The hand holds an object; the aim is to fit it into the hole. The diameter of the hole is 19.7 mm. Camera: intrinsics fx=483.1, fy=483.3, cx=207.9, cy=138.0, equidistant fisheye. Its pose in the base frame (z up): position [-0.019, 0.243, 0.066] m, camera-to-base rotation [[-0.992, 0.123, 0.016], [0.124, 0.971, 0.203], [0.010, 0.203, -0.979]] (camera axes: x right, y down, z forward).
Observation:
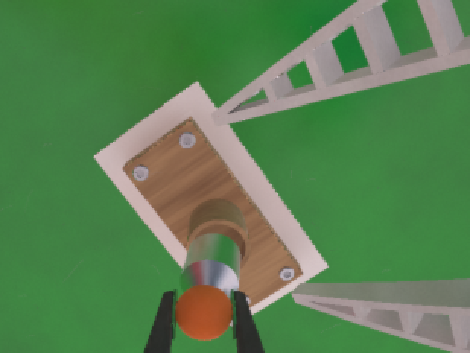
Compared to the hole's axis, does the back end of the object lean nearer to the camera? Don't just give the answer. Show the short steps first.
Leading end at (214, 255)
30 mm back along its center line: (204, 310)
If it were straight, that would be at (216, 301)
The difference has a component of 9.3 px further from the camera
At about 2.96 px/mm, that's 9.3 / 2.96 = 3.1 mm
Its back end leans asin(3.1 / 30) = 6° that way, so its leading end points nearer to the camera
Answer: No
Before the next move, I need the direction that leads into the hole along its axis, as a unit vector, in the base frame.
[0.00, 0.00, -1.00]
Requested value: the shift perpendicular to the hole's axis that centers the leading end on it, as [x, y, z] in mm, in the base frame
[-1.5, 3.6, 0.0]
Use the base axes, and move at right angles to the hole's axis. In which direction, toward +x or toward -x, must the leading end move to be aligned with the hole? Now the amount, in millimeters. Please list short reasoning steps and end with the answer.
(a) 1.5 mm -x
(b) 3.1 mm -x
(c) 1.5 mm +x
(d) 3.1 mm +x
Move to the right ≈ 1.7 mm, along [-1.00, 0.06, 0.00]
Move further from the camera ≈ 3.5 mm, along [0.06, 1.00, 0.00]
x: 1.7 × -1.0 + 3.5 × 0.06 = -1.5 mm
Answer: a
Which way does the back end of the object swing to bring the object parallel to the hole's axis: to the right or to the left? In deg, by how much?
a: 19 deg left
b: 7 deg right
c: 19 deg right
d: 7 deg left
b
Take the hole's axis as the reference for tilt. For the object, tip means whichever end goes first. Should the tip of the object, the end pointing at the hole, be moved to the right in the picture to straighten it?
No
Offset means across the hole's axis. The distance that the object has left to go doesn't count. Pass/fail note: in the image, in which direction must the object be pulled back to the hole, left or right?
Right
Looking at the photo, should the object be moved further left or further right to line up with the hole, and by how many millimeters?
Further right, 1.7 mm
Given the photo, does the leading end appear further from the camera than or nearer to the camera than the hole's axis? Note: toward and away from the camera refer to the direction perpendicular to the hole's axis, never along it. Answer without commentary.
Nearer
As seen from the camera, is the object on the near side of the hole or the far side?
near
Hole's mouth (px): (218, 249)
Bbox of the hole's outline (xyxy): [191, 224, 245, 272]
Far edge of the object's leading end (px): (215, 276)
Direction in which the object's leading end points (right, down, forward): [0.10, -0.31, 0.94]
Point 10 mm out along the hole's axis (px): (219, 261)
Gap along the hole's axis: 12.5 mm
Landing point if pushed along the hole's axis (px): (213, 240)
